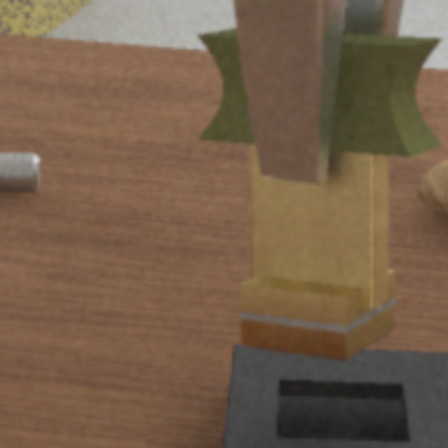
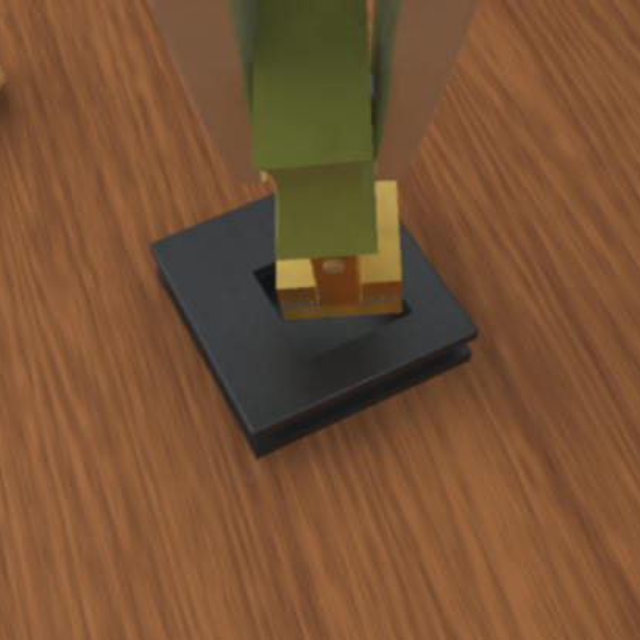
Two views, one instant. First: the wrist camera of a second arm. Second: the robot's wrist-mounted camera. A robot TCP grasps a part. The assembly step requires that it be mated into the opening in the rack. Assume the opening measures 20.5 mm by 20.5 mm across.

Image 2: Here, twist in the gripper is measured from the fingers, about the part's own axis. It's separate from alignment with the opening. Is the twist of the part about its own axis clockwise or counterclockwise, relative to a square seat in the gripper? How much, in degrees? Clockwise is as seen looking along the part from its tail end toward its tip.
0°
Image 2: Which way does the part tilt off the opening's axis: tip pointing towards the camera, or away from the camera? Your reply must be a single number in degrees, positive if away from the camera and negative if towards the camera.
6
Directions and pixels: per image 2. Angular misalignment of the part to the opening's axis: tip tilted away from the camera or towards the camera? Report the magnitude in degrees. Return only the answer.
away, 6°
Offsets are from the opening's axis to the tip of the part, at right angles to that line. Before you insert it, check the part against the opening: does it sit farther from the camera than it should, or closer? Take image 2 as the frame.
Closer
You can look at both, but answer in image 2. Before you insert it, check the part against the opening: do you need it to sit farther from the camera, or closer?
Farther
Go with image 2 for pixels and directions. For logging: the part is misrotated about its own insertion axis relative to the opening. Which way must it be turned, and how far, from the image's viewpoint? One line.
counterclockwise 27 degrees
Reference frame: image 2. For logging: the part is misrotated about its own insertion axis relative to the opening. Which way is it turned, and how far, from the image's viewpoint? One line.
clockwise 27 degrees
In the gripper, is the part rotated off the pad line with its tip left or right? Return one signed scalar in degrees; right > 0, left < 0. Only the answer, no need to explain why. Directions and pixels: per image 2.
5
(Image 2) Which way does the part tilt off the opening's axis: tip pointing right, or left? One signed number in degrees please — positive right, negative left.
5
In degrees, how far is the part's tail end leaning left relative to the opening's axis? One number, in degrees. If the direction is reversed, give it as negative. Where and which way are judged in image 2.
5
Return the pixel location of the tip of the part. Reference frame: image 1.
(318,339)
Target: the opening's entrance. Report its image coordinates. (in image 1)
(342,409)
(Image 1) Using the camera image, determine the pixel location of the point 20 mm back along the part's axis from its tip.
(318,214)
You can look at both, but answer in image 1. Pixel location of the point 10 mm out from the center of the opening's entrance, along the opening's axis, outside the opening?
(345,351)
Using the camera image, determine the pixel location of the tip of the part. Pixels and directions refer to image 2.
(341,268)
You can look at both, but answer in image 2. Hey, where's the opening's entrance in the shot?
(331,291)
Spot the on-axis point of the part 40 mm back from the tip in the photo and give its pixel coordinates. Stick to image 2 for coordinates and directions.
(317,76)
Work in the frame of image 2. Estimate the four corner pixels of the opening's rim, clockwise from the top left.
(252,271), (355,227), (413,312), (305,360)
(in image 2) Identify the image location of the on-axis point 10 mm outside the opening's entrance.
(332,254)
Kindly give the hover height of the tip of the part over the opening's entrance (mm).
11.7 mm
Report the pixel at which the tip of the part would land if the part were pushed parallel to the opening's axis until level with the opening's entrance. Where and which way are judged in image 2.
(339,311)
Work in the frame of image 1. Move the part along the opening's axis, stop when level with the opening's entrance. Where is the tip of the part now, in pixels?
(315,407)
